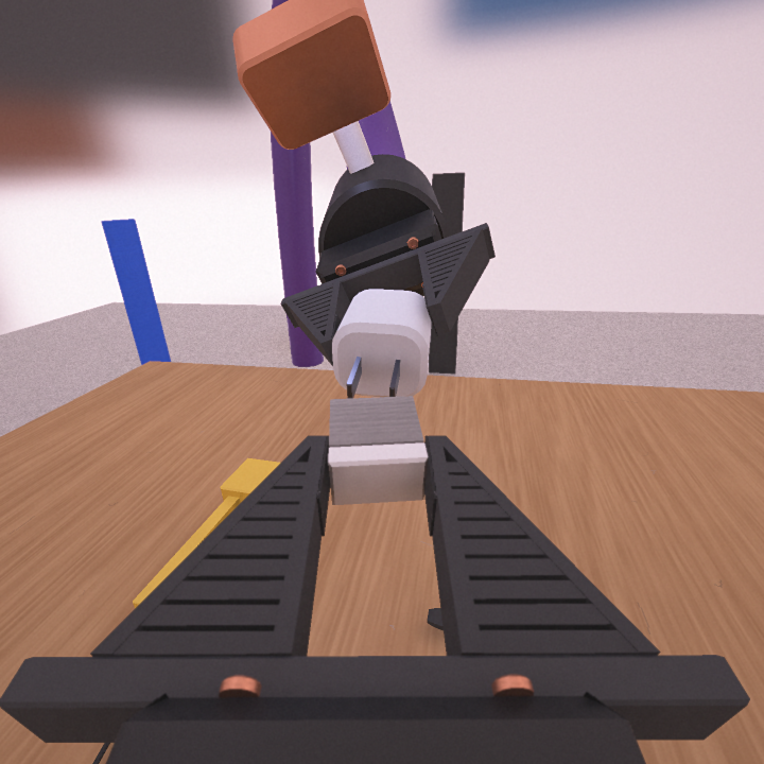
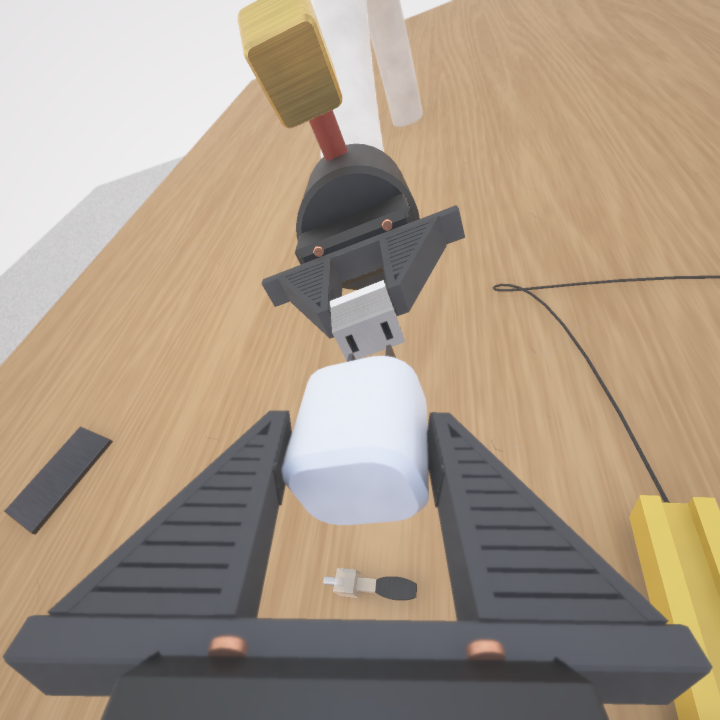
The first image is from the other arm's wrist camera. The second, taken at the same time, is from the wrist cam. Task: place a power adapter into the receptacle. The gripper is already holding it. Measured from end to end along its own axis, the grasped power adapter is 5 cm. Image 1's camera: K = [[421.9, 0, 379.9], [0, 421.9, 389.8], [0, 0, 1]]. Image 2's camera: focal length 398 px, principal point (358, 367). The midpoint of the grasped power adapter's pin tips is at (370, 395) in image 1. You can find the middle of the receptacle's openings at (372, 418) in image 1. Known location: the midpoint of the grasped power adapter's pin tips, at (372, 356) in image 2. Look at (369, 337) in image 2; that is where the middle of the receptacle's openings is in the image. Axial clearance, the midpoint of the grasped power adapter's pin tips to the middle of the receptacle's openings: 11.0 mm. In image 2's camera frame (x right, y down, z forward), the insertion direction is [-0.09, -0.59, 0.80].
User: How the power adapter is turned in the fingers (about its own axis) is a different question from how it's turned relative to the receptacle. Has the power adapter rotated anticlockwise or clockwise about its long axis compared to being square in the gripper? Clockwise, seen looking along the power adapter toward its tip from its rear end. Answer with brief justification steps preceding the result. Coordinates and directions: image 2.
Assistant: Across its tip, its midline runs from (352, 360) to (393, 351)
Square in the fingers, that would run from (350, 354) to (394, 357)
So it's rolled about 21° anticlockwise
=> anticlockwise
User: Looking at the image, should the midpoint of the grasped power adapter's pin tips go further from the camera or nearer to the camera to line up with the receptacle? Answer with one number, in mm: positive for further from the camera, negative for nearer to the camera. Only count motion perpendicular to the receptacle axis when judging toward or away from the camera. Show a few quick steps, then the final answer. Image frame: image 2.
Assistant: Image 2: tip at (372, 356), receptacle at (369, 337)
Image 1: tip at (370, 395), receptacle at (372, 418)
Let g be the gap along the axis, d the offset away from image 2's camera, and s the offset to the right in image 2
s ≈ -0.2 mm
In image 2 it looks 6.0 mm out along the axis: 0.54 g + 0.84 d = 6.0
In image 1 it looks 6.8 mm out along the axis: 0.62 g - 0.78 d - 0.08 s = 6.8
Solving: g = 11.0 mm, d = 0.1 mm
=> -0.1
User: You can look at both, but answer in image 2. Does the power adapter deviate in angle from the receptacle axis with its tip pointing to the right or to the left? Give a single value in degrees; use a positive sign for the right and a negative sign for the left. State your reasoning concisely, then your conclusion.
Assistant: Tip at (372, 356)
50 mm back along its center line: (353, 495)
If it were straight, that would be at (399, 484)
The difference has a component of 47.7 px to the left
At about 4.49 px/mm, that's 47.7 / 4.49 = 10.6 mm
Its rear end leans asin(10.6 / 50) = 12° that way, so its tip points to the right
=> 12
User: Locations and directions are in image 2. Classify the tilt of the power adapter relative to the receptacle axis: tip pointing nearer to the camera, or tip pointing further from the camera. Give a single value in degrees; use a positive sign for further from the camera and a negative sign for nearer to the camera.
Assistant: -2
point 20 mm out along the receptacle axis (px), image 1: (367, 378)
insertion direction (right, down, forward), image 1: [0.08, 0.57, -0.82]
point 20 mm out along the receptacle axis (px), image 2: (376, 372)
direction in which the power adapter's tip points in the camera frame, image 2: [0.11, -0.65, 0.75]
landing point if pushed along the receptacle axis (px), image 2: (368, 337)
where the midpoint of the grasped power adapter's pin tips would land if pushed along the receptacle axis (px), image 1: (372, 418)
